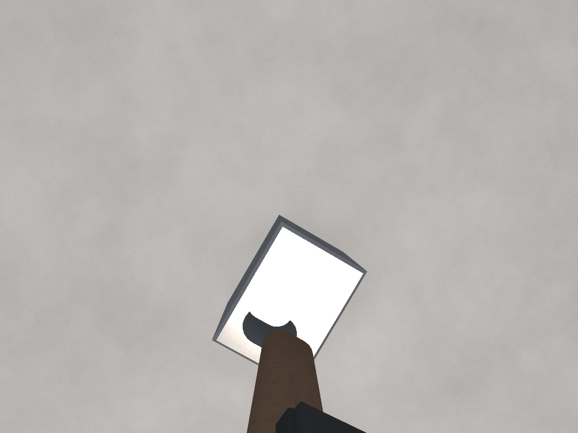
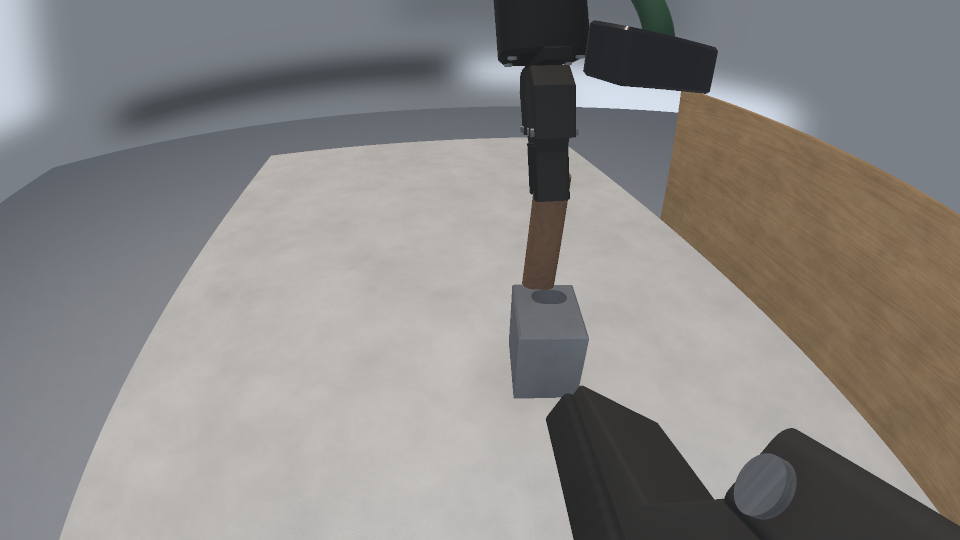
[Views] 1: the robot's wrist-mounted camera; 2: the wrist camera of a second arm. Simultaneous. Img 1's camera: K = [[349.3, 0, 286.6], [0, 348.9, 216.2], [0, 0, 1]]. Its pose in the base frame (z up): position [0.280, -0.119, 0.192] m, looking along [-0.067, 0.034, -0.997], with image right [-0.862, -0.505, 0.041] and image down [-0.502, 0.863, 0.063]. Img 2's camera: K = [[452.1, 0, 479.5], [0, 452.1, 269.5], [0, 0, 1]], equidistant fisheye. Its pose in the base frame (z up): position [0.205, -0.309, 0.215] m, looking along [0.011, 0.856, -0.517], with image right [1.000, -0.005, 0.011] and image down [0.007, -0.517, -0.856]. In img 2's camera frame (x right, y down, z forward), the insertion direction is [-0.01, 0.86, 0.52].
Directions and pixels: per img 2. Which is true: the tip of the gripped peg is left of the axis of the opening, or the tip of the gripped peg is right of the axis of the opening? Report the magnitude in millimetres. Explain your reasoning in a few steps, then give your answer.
Tip at (538, 283), opening at (549, 296)
Gap along the axis ≈ 9.8 mm
Pushed straight in, it lands at (536, 296)
Its miss has a component of 12.3 px left
Scale that way ≈ 1.54 px/mm
Offset = 12.3 / 1.54 = 8.0 mm
Answer: left, 8.0 mm
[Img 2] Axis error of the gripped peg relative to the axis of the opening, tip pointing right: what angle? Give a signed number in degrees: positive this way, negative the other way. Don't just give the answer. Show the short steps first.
Tip at (538, 283)
50 mm back along its center line: (548, 211)
If it were straight, that would be at (544, 211)
The difference has a component of 4.1 px right
At about 1.72 px/mm, that's 4.1 / 1.72 = 2.4 mm
Its back end leans asin(2.4 / 50) = 3° that way, so its tip points left
Answer: -3
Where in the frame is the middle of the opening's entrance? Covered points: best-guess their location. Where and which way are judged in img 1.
(269, 330)
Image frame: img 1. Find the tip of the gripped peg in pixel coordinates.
(287, 350)
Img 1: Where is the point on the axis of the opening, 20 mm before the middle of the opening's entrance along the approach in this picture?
(269, 352)
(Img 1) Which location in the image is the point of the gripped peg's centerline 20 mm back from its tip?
(287, 376)
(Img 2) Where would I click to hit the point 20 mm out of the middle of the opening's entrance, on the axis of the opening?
(552, 270)
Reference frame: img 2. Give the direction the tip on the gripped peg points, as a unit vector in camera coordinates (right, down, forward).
[-0.06, 0.85, 0.52]
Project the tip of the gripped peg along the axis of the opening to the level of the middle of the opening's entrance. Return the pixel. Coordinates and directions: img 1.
(286, 340)
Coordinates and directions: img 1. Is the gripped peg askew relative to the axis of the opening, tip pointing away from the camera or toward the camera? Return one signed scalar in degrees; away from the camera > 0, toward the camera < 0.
+2
